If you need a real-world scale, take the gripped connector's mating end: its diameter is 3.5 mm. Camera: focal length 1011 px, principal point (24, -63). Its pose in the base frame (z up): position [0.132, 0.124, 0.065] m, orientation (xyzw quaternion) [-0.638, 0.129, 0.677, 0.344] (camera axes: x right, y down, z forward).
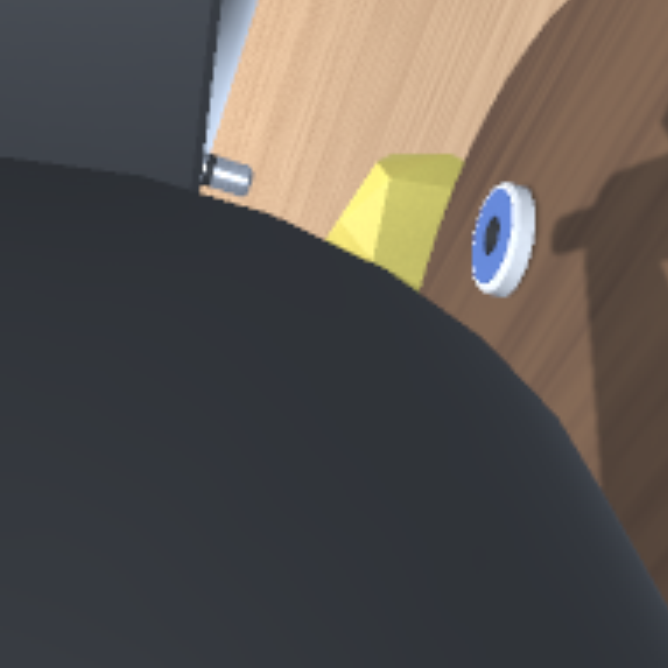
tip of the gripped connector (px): (250, 182)
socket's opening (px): (491, 235)
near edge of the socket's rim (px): (498, 237)
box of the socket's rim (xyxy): [483, 216, 500, 255]
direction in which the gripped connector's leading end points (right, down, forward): [0.95, 0.27, -0.16]
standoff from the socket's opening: 23.3 mm
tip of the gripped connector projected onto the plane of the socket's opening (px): (466, 249)
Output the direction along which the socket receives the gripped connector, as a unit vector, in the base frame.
[0.00, 0.00, -1.00]
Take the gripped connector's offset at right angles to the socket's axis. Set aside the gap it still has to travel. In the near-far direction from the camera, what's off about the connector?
It's too far from the camera.
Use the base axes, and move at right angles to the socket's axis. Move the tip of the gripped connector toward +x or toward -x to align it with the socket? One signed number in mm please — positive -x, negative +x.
-6.6
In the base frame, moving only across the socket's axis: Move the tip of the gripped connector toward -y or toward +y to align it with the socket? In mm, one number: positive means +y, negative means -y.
-1.3
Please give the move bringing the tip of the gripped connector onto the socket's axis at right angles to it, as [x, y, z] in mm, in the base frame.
[6.6, -1.3, 0.0]
